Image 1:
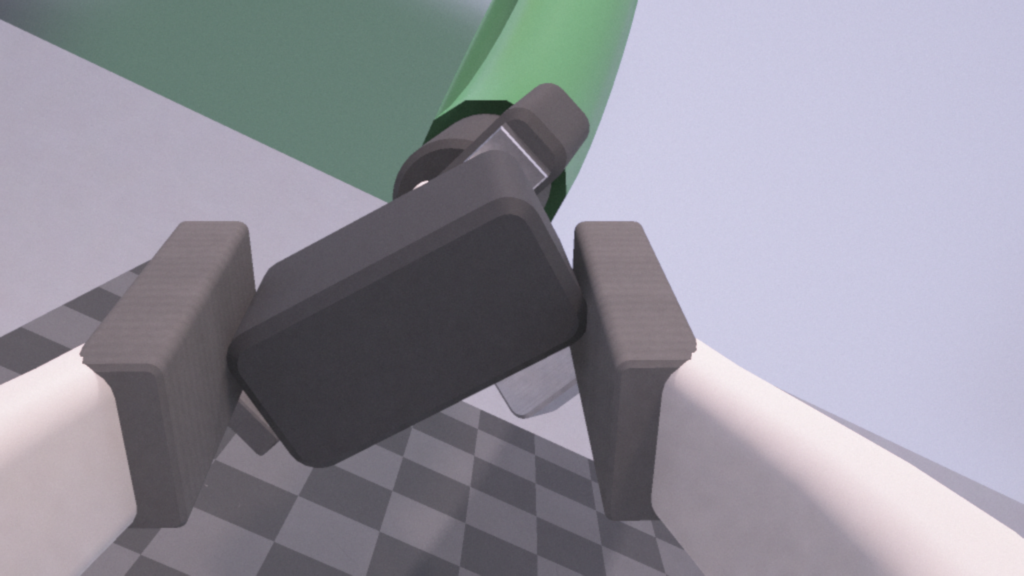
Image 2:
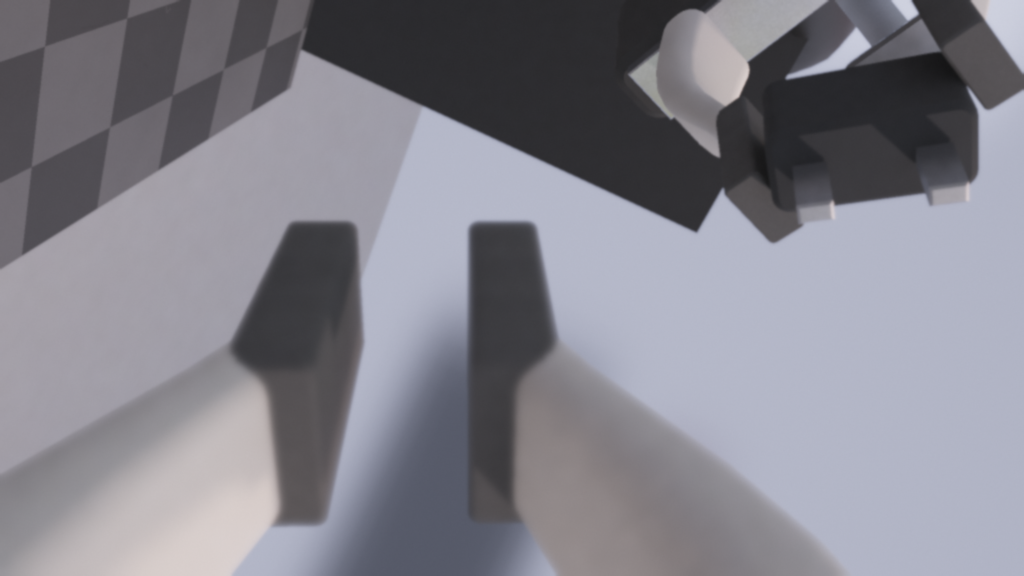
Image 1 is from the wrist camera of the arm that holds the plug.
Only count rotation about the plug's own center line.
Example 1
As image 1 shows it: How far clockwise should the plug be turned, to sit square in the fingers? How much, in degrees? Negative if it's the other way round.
28
